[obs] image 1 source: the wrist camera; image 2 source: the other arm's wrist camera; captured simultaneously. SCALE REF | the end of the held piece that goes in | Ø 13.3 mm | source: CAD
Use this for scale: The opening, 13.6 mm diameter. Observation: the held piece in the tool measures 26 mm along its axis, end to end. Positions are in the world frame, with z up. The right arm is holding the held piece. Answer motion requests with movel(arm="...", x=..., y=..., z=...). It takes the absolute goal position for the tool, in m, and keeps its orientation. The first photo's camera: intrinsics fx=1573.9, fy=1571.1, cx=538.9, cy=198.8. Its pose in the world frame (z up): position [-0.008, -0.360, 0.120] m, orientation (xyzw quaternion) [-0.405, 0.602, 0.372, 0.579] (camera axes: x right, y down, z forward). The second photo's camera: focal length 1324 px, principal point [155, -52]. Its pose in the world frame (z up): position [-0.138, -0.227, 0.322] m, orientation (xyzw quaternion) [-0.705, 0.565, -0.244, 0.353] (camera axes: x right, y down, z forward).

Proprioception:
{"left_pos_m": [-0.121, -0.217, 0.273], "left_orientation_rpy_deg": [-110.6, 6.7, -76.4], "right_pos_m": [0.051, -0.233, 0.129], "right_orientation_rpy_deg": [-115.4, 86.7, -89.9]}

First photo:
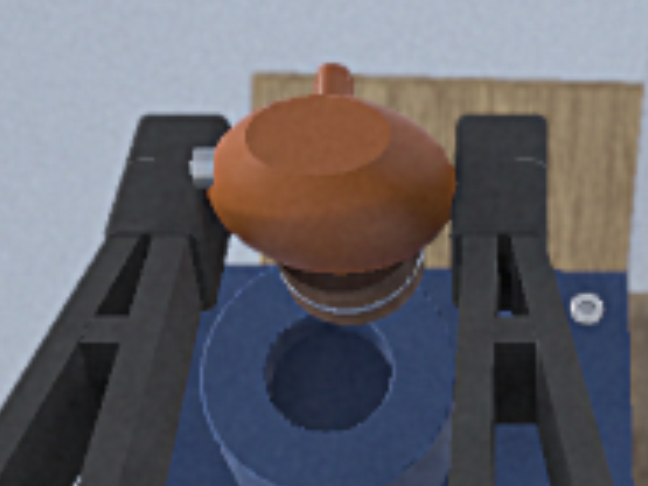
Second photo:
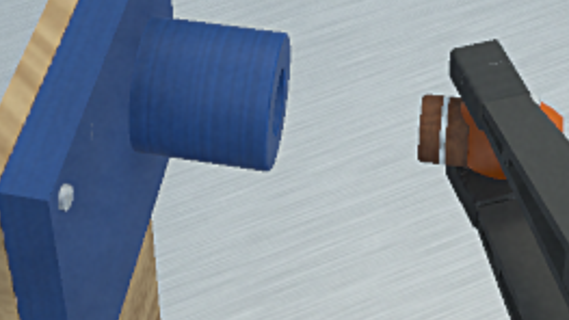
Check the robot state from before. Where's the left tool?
[-0.121, -0.217, 0.273]
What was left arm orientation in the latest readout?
[-110.6, 6.7, -76.4]
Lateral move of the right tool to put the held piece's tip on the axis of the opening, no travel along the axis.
movel(arm="right", x=0.049, y=-0.233, z=0.133)
